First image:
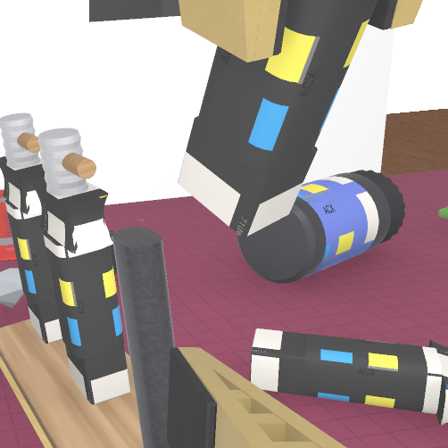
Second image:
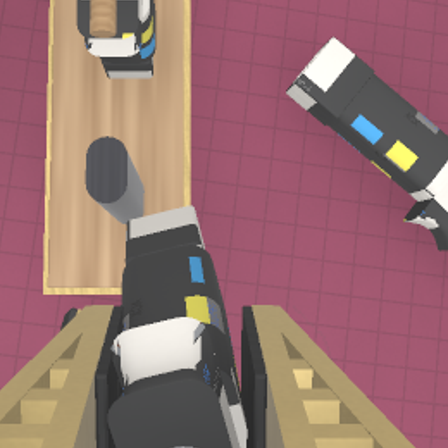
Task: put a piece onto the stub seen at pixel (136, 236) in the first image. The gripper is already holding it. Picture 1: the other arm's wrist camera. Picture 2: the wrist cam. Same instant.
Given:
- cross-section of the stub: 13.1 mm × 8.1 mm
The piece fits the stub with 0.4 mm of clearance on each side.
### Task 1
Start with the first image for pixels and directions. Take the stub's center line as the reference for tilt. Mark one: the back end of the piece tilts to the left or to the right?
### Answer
right

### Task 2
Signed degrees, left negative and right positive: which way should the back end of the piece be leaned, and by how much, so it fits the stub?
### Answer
-16°

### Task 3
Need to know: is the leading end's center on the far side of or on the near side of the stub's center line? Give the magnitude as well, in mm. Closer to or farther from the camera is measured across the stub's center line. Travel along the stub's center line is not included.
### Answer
Near side, 9.0 mm

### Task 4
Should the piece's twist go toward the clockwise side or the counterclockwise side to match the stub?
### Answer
clockwise

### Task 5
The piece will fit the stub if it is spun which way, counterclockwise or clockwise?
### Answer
clockwise

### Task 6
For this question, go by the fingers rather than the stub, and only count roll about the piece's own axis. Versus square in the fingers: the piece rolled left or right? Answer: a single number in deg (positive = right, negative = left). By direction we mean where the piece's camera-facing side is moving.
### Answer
+14

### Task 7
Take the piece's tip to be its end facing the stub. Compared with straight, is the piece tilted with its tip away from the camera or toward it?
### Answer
It's tilted with its tip away from the camera.

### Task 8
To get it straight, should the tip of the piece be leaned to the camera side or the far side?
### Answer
Lean it 25° to the camera side.

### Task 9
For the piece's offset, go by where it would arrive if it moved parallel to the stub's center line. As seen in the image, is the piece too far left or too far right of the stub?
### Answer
Too far right
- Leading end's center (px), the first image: (232, 198)
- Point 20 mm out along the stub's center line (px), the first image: (123, 143)
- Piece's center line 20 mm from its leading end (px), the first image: (263, 107)
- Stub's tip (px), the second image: (106, 169)
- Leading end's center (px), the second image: (171, 254)
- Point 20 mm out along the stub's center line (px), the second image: (95, 153)
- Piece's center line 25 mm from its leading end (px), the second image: (177, 329)
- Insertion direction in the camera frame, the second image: [0.00, 0.13, 0.99]
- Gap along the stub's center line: 9.0 mm
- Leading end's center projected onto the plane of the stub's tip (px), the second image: (172, 256)
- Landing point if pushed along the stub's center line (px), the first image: (235, 243)
